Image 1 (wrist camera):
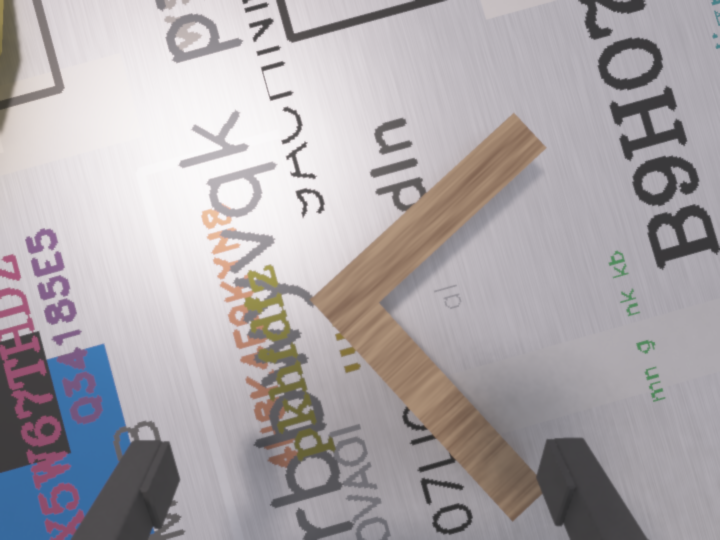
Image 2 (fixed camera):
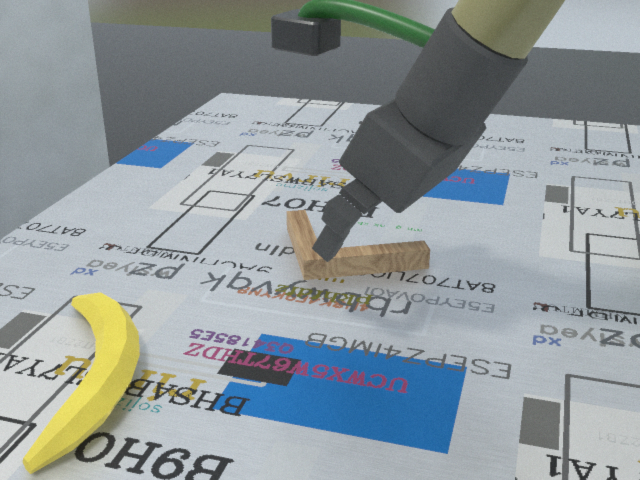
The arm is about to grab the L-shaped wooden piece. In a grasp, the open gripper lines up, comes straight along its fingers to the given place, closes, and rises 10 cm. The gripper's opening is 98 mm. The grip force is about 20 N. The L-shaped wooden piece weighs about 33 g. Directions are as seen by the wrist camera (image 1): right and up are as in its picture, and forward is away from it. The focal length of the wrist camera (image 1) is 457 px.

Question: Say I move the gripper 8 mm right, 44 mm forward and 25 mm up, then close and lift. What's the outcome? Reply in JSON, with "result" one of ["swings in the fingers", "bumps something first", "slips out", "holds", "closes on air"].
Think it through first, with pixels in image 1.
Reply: Open fingertips: [245, 341] and [513, 340]
Their height above the table: 8 mm
Way in: clear.
The fingers overlap it by 15 mm from their tips.
Width at the pads: 38 mm
Once gripped, the pads press on it head-on.
Weight: about 33 g
Center of mass: [432, 309]
The pads can hold that.
Answer: {"result": "holds"}
